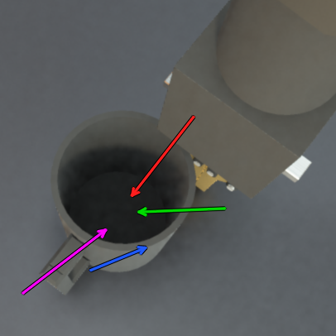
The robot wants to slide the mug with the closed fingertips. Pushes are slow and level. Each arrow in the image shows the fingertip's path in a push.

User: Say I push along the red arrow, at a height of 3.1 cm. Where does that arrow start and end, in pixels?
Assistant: From [193, 116] to [132, 195]

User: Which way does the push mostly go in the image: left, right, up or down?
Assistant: down

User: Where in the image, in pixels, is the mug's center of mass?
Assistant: [113, 212]

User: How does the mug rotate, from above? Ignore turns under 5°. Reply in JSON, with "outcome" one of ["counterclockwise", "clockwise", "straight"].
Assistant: {"outcome": "straight"}
